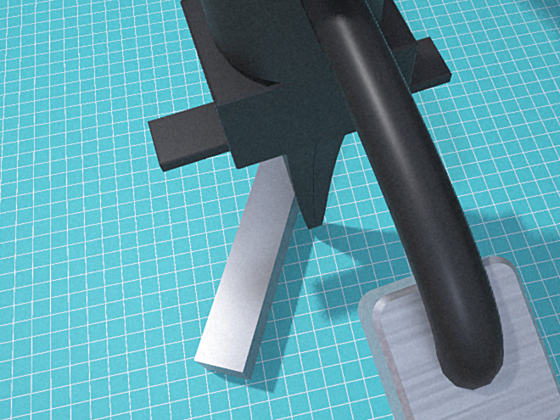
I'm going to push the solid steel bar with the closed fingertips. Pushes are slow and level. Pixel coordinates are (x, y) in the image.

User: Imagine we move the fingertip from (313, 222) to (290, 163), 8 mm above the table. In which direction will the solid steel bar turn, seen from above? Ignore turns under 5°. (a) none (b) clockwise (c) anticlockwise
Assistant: c
